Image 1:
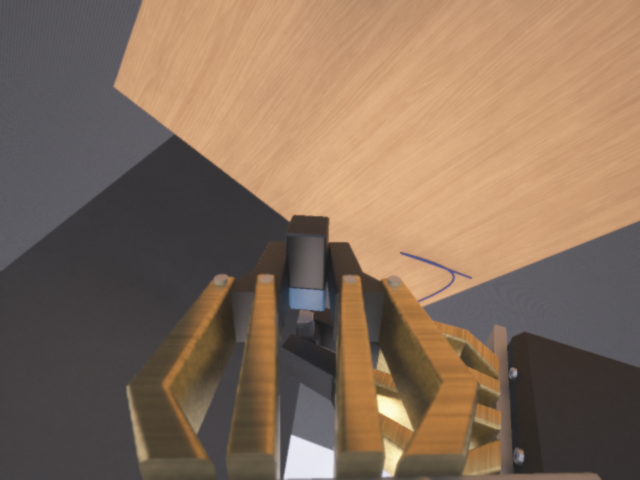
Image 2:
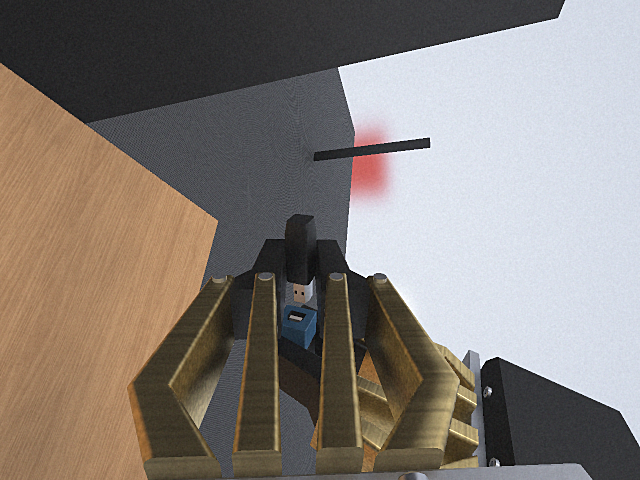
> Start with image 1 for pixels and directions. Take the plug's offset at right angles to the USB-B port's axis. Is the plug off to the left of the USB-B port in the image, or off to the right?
It's off to the left.

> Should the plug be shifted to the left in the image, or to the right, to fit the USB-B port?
It should be shifted to the right.

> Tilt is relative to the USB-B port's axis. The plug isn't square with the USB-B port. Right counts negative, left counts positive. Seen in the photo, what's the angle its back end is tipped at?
-3°

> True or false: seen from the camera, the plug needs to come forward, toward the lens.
False
